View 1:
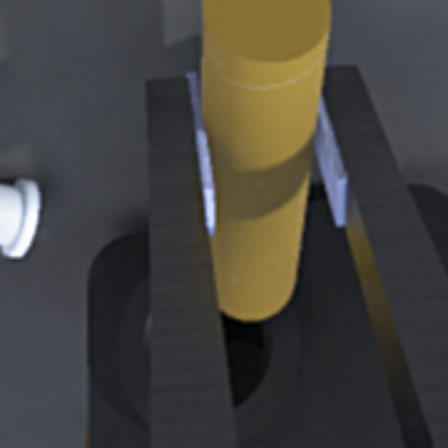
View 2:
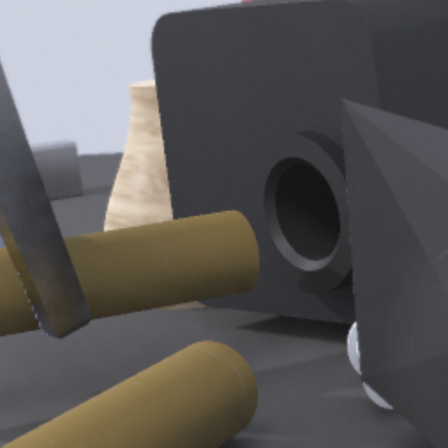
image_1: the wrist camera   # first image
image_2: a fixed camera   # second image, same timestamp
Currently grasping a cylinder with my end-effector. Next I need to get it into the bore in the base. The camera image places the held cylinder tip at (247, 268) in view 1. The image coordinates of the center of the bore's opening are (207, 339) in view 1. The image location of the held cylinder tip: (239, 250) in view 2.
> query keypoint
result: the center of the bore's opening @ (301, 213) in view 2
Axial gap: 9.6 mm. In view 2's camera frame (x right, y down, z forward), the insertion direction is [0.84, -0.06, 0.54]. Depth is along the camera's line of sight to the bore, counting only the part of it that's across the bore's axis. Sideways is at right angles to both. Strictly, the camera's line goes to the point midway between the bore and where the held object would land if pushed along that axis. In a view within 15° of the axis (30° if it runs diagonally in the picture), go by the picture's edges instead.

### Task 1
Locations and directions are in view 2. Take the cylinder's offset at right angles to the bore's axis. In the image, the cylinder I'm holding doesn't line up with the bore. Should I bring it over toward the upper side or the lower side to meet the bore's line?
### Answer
upper
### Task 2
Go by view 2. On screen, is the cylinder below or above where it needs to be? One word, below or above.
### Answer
below
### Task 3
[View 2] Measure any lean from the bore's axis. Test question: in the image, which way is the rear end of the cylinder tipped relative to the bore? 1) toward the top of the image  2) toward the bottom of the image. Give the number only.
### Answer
1
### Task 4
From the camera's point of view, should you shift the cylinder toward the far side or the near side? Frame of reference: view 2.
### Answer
The near side
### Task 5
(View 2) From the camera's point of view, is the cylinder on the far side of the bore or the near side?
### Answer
The far side
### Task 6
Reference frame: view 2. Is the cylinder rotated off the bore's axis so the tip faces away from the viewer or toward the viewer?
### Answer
toward
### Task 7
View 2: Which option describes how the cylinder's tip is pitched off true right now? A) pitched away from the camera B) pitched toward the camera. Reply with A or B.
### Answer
B
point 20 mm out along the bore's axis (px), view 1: (185, 291)
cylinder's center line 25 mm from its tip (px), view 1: (252, 199)
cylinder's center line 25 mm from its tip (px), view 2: (132, 269)
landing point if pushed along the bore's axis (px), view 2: (274, 242)
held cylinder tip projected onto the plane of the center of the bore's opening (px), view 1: (256, 291)
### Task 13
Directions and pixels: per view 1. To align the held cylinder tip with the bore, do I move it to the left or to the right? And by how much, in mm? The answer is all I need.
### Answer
11.3 mm left
